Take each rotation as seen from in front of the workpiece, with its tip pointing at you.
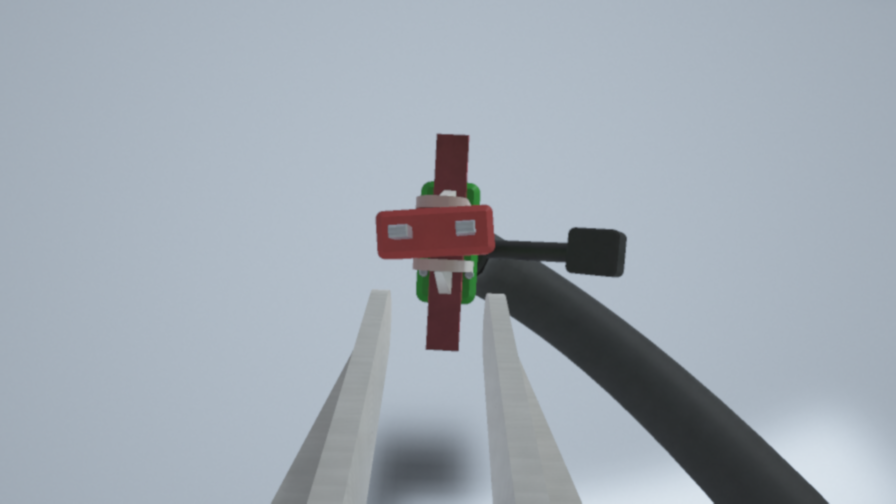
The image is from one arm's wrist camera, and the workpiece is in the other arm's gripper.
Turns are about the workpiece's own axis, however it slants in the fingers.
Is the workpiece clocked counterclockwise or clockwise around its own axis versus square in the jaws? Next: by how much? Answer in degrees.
Counterclockwise, 6°

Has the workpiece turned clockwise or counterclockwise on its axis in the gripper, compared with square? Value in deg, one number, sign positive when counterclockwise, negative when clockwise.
6
